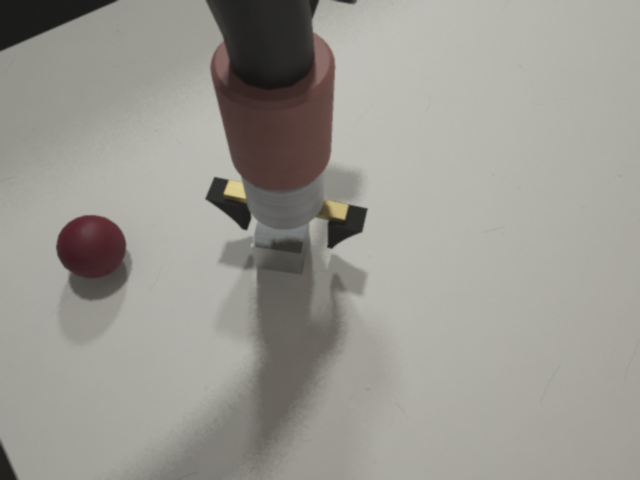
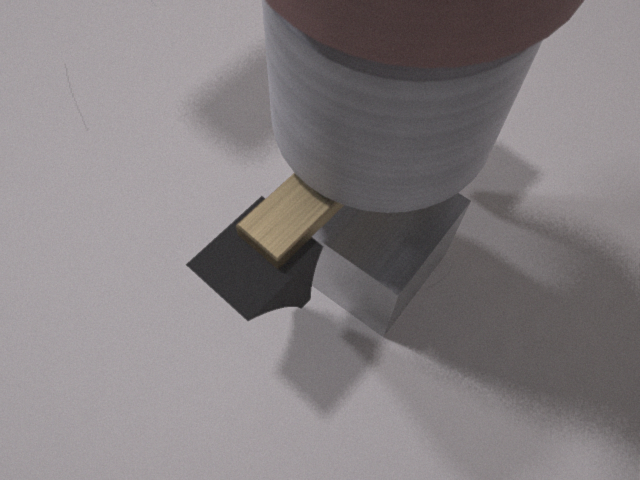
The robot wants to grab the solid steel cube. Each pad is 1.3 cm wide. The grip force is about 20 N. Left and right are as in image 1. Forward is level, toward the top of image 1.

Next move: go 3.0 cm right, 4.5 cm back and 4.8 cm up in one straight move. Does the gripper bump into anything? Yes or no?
Yes
